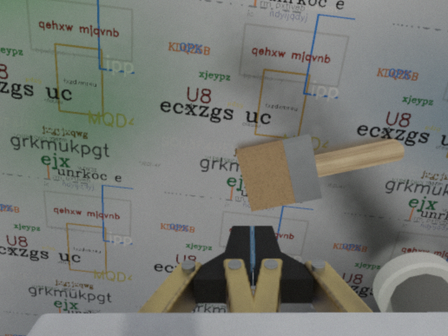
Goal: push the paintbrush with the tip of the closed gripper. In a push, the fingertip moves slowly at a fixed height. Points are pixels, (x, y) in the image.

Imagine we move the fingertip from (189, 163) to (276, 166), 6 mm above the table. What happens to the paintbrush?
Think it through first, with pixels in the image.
In the image, it goes mostly right.
The center of mass is at (303, 168).
The push's line passes through the center of mass.
Pushing right, through the center of mass, slides it with almost no turn.
Answer: It slides along with almost no turn.
